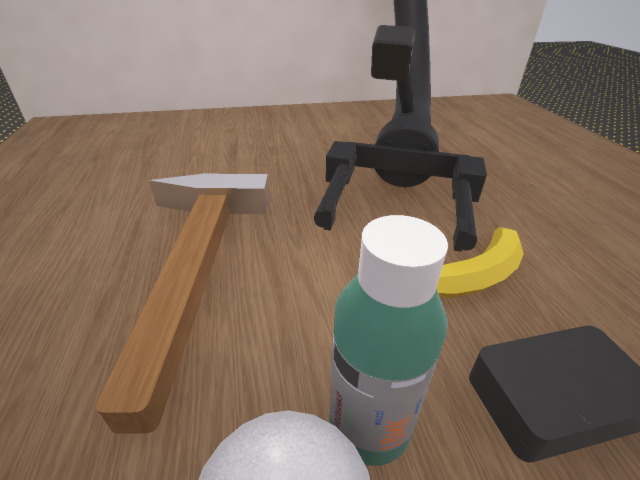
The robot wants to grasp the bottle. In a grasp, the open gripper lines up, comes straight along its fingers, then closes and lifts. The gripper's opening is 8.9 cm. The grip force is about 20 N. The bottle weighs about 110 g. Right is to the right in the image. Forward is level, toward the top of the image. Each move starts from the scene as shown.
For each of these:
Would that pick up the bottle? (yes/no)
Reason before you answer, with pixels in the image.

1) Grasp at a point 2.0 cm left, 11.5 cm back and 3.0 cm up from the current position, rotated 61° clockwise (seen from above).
Open fingertips: [361, 264] and [453, 438]
Their height above the table: 7.1 cm
Way in: clear.
The fingers overlap it by 1.7 cm from their tips.
Width at the pads: 4.1 cm
Once gripped, the pads press on it about 15° from head-on.
Weight: about 110 g
Center of mass: [381, 361]
The pads can hold that.
Answer: yes

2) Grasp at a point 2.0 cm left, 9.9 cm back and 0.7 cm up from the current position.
Open fingertips: [297, 318] and [479, 356]
Their height above the table: 4.7 cm
Way in: clear.
The fingers overlap it by 0.3 cm from their tips.
They only catch its edge, so the first finger pushes it aside.
Answer: no
